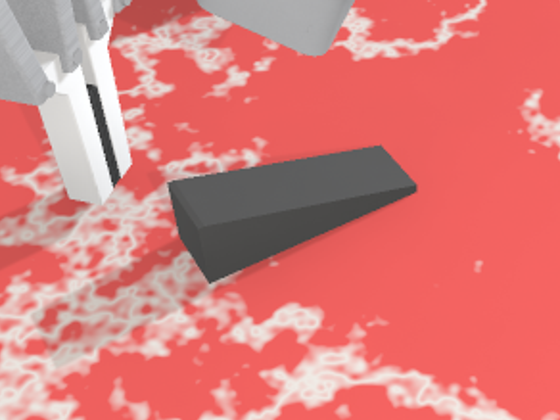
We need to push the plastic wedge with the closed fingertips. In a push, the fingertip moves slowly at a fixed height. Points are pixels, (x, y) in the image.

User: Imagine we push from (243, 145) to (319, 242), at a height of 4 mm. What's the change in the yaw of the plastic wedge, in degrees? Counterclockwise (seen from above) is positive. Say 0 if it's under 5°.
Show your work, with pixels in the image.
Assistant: In the image, it goes mostly down.
The center of mass is at (270, 207). Projected to the push's height, it's at (272, 215).
The push's line passes right of the center of mass.
Pushing down, right of the center of mass, turns it clockwise.
Answer: -49
